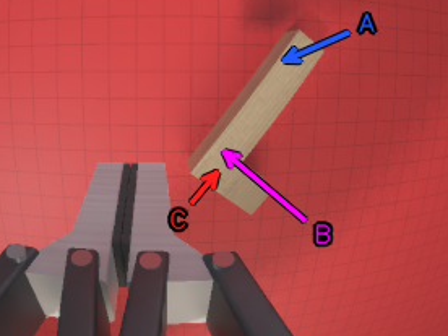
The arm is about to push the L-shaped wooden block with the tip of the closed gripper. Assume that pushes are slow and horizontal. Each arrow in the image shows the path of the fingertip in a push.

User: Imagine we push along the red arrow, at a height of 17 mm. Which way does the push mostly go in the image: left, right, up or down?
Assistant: up

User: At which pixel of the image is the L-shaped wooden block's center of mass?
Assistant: [251, 125]

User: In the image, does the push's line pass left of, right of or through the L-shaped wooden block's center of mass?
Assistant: Through it

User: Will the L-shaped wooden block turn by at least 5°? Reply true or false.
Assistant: false
